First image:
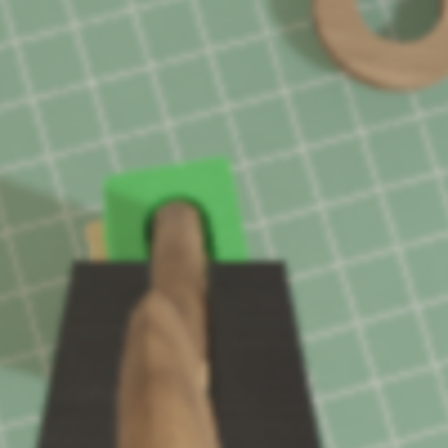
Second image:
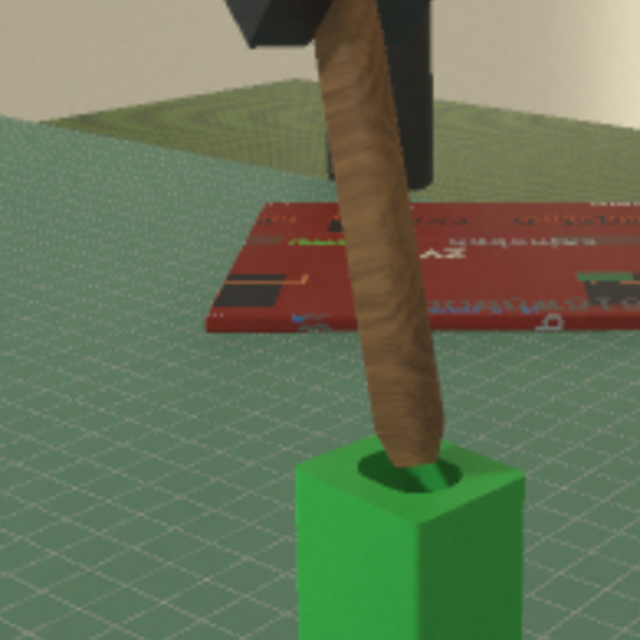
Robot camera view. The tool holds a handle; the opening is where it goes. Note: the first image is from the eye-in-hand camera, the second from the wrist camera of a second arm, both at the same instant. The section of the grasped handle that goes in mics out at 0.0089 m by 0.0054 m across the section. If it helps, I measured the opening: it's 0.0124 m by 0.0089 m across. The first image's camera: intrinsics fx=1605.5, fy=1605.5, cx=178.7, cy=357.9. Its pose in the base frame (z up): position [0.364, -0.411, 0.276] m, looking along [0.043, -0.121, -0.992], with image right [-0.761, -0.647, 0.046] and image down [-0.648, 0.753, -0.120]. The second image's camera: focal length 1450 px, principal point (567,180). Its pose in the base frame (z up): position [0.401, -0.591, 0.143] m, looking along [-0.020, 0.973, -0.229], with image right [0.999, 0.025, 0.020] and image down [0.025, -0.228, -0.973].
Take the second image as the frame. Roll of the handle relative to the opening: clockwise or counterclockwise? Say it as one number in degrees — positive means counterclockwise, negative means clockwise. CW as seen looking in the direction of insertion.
-3
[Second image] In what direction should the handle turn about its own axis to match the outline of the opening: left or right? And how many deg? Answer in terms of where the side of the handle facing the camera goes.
right, 3 degrees
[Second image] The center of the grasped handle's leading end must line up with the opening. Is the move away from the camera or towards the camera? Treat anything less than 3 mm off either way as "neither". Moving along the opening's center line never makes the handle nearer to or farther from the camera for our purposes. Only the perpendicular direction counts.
neither
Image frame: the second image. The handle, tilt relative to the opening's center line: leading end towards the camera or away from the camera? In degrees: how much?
towards, 19 degrees
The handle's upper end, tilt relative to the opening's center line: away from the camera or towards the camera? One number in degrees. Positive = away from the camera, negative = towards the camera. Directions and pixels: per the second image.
19
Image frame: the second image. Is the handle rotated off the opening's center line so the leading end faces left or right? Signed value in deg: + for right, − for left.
9
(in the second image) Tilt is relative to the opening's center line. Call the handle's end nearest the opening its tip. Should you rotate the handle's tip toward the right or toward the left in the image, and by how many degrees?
Toward the left, 9°
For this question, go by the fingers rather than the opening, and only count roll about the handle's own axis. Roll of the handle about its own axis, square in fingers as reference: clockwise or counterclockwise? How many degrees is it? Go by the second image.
counterclockwise, 7 degrees
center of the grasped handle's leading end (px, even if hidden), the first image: (179,232)
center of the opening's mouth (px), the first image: (179,241)
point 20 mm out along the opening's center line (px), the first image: (188,208)
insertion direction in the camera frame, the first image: [-0.05, 0.12, 0.99]
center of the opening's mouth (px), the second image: (409,470)
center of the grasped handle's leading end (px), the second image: (415,463)
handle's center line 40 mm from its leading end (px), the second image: (357,100)
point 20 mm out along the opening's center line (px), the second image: (408,293)
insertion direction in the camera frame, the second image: [-0.02, 0.97, 0.23]
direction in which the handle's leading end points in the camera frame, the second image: [0.17, 0.98, -0.08]
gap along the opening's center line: 1 mm
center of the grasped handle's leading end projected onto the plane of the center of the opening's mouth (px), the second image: (416,473)
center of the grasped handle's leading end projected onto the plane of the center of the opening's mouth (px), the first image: (178,233)
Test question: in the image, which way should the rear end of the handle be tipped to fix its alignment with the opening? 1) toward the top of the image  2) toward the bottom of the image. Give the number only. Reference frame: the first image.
1
